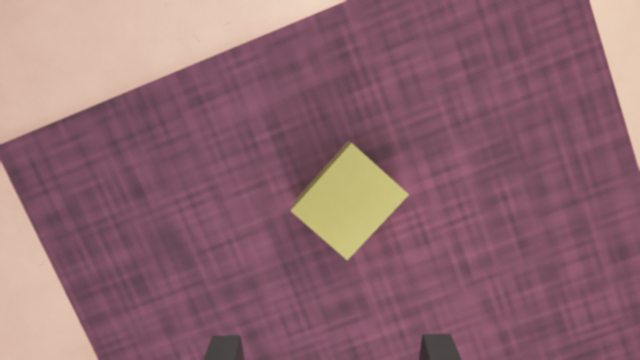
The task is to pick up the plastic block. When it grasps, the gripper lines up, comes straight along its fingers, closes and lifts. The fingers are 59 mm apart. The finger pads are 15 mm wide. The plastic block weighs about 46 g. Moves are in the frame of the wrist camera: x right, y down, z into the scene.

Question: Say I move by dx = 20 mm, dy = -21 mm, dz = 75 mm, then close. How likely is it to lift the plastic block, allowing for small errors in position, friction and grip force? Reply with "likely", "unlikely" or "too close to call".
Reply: unlikely

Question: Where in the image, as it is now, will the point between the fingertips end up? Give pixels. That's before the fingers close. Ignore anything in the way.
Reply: (365, 248)

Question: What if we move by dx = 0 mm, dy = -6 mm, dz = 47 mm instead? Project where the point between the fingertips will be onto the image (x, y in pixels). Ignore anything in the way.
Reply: (328, 292)
